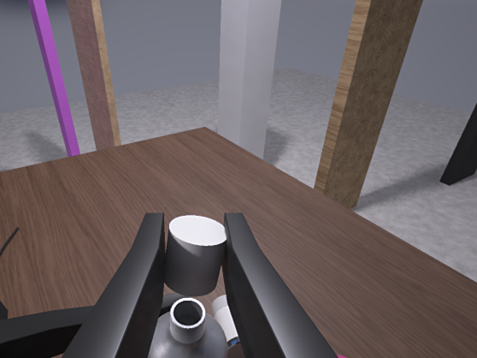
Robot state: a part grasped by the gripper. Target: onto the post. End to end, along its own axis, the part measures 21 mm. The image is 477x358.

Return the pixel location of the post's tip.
(188, 312)
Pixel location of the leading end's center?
(189, 278)
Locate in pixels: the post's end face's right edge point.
(205, 313)
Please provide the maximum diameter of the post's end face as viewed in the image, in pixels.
36 px
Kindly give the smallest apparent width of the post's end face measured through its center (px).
31 px
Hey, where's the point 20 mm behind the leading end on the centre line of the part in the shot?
(198, 232)
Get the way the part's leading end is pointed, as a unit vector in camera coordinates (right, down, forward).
[-0.15, 0.87, 0.47]
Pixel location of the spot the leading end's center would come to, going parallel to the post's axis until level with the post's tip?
(187, 319)
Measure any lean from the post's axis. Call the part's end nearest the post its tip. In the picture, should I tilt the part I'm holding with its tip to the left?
No
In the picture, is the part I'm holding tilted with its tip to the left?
Yes
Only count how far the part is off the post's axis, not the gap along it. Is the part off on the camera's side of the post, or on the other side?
the camera's side
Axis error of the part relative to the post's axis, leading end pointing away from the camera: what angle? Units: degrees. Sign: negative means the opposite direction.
-15
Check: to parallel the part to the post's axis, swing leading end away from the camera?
yes
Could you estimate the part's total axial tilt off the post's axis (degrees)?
16°
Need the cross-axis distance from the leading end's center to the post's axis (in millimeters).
3.3 mm
